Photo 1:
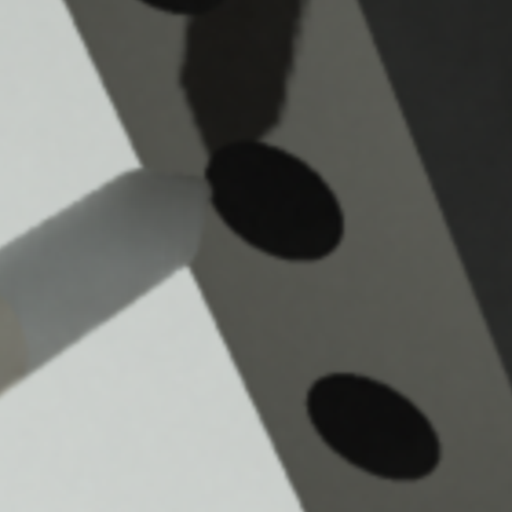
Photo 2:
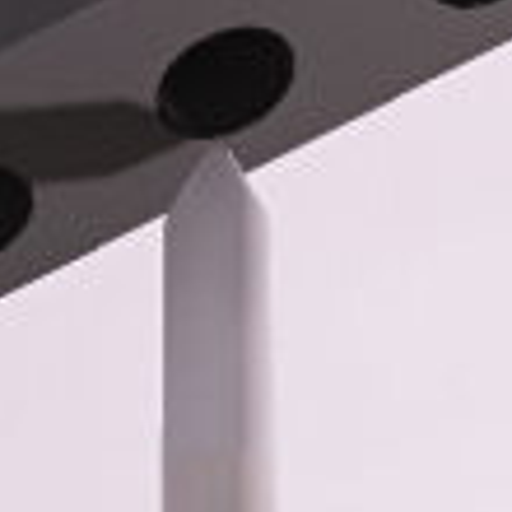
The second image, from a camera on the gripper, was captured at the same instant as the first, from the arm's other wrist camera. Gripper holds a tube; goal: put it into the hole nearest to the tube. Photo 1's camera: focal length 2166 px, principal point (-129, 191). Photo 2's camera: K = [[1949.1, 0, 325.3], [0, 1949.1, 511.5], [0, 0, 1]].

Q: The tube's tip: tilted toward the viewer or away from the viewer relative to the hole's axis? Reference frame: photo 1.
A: away
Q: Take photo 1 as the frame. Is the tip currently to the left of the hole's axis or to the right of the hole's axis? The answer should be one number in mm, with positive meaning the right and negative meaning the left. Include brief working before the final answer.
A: Tip at (199, 189), hole at (273, 202)
Gap along the axis ≈ 2.4 mm
Pushed straight in, it lands at (214, 170)
Its miss has a component of 65.8 px to the left
Scale that way ≈ 13.28 px/mm
Offset = 65.8 / 13.28 = 5.0 mm
Answer: -5.0
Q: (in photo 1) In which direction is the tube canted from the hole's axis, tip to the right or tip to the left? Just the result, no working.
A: right
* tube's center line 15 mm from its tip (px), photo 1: (96, 257)
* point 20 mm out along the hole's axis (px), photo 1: (142, 376)
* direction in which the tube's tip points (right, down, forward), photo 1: [0.60, -0.32, 0.74]
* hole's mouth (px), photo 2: (226, 84)
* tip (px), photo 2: (217, 154)
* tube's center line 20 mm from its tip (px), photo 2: (219, 360)
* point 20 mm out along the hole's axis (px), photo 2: (323, 275)
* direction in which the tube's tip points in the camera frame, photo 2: [-0.04, -0.85, 0.53]
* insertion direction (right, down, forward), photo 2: [-0.38, -0.80, 0.47]
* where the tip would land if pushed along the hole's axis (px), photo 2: (206, 132)
